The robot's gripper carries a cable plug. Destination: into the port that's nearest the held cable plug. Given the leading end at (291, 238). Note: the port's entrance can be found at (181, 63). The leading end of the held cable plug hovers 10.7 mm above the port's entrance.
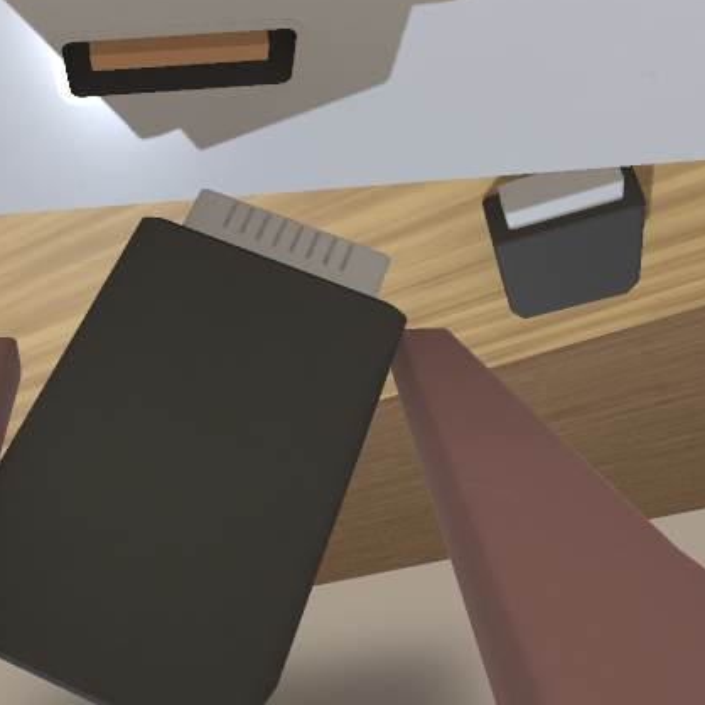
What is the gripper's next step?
Tilt the cable plug's back end 28° right and 7° away from the camera, pivoting on its leading end. Move the cable plug 0.0086 m left and 0.0169 m towards the camera. Then slide it straight in.
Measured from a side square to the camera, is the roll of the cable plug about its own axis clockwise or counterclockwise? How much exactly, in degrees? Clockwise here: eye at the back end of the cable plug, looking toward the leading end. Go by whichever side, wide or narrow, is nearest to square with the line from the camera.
Counterclockwise, 8°
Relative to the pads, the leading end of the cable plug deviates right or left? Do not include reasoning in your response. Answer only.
Right
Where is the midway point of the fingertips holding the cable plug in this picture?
(206, 351)
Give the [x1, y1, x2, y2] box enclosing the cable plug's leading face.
[200, 185, 393, 289]
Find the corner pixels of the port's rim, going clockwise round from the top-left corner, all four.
(59, 42), (297, 27), (290, 83), (71, 98)
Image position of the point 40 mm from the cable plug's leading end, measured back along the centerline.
(126, 594)
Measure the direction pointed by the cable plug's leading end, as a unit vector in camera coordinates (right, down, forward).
[0.38, -0.79, 0.48]
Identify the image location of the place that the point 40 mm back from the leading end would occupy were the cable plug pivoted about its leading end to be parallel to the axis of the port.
(357, 634)
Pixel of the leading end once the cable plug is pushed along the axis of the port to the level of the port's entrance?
(278, 157)
